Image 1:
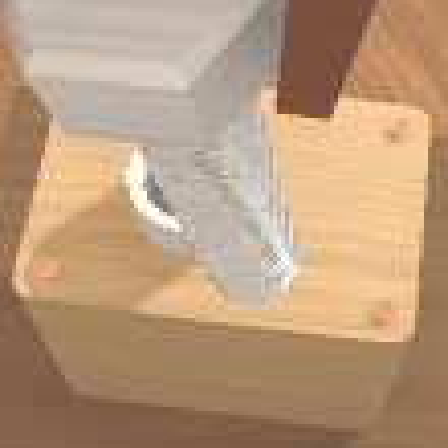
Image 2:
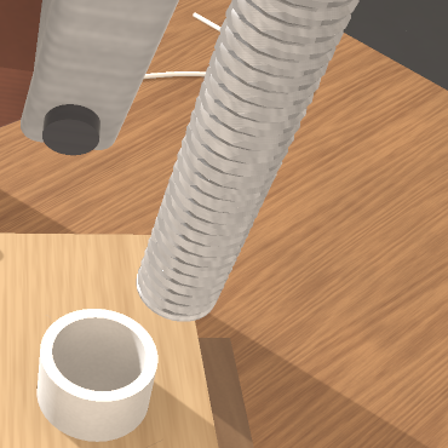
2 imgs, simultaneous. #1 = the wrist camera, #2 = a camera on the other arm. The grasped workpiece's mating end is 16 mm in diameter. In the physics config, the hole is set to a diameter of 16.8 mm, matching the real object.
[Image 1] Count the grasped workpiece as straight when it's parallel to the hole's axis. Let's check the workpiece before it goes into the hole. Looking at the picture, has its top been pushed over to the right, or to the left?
Left

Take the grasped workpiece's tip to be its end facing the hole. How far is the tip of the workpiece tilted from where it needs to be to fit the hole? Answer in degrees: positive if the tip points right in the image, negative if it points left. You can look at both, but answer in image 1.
+7°

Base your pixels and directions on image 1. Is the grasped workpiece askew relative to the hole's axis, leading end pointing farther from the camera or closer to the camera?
Farther

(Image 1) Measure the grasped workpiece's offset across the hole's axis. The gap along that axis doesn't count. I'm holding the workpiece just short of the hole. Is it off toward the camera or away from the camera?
It's off toward the camera.

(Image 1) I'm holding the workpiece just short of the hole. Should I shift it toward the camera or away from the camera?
I should shift it away from the camera.

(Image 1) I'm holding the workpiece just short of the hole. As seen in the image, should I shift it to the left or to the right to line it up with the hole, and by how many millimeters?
To the left, 9.9 mm

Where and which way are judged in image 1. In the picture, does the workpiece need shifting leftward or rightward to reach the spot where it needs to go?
It needs shifting leftward.

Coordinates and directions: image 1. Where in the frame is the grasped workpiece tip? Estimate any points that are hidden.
(253, 260)

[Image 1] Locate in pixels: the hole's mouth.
(189, 174)

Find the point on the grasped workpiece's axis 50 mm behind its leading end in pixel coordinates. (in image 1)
(210, 152)

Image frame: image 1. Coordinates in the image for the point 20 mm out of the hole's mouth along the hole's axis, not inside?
(183, 123)

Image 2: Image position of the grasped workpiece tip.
(176, 289)

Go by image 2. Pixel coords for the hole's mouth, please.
(98, 353)

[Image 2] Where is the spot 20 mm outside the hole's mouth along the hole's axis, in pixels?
(110, 277)

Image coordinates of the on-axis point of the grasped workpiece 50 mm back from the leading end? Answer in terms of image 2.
(257, 88)

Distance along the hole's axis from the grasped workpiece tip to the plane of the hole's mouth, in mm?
2.4 mm

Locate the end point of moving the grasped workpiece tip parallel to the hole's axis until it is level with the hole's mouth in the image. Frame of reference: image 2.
(174, 297)

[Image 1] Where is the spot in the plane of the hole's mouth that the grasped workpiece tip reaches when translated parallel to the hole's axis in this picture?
(253, 265)

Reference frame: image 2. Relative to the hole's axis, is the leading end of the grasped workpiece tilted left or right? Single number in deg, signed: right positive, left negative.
-6
